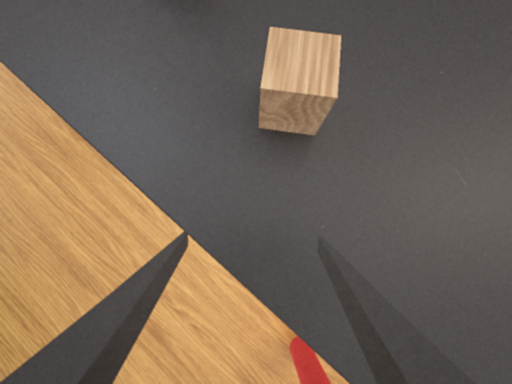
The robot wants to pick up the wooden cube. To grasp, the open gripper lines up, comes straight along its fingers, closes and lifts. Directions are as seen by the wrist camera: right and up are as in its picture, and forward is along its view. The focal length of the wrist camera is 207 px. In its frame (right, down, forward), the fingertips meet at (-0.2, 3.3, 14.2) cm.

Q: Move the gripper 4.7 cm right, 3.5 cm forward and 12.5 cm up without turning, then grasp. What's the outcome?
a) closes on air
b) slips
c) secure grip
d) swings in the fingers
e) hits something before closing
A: c

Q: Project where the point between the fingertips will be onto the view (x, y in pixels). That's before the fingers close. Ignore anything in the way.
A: (309, 84)

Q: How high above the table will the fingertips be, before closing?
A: 2.9 cm
